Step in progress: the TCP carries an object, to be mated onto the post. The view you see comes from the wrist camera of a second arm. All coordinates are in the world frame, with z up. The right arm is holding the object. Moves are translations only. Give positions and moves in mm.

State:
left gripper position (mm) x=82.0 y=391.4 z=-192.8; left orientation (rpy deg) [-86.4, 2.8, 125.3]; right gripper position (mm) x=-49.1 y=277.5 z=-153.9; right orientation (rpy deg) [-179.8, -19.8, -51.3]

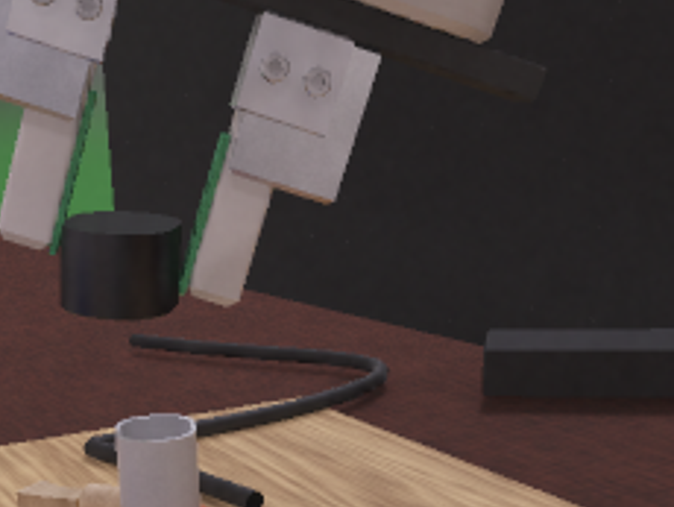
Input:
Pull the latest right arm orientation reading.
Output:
[-179.8, -19.8, -51.3]

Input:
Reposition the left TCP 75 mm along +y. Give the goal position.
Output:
x=82.0 y=466.4 z=-192.8
